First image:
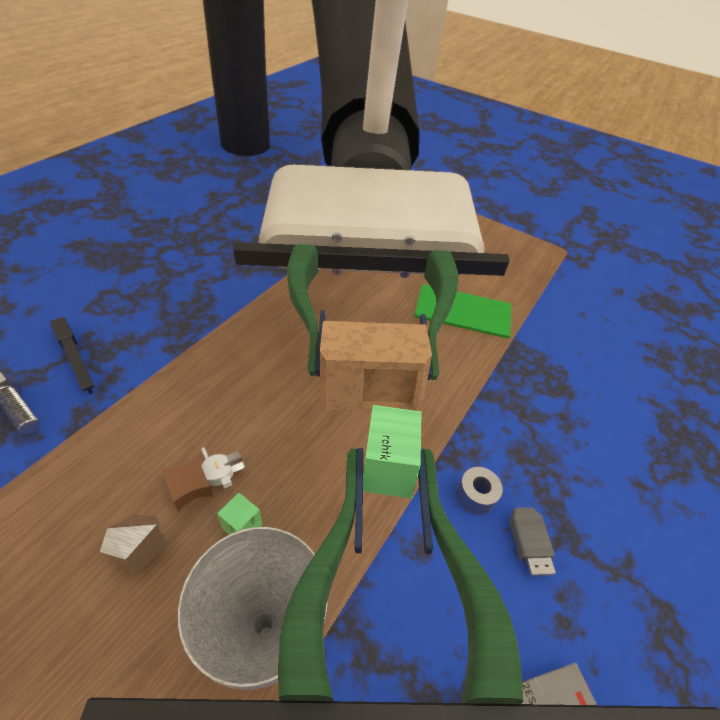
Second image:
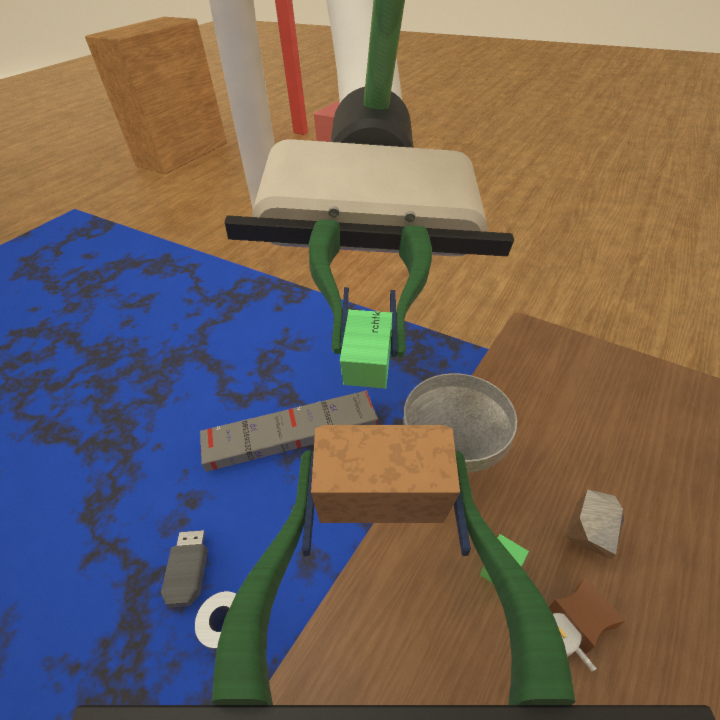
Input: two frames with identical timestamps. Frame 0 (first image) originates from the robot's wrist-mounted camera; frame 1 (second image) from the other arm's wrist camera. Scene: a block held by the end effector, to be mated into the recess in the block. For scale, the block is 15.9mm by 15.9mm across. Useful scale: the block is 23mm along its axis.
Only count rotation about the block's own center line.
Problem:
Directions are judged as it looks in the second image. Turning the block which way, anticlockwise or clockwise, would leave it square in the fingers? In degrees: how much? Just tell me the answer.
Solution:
5° clockwise
